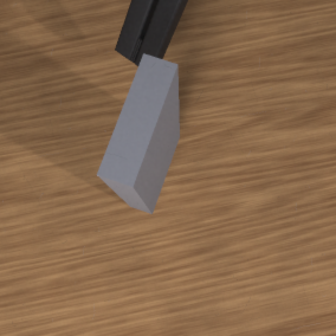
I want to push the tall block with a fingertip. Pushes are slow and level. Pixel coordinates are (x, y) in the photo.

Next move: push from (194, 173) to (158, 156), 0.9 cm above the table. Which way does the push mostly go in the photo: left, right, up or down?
left

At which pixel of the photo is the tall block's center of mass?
(148, 151)

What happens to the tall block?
It slides, and turns counterclockwise by about 40° (seen from above).
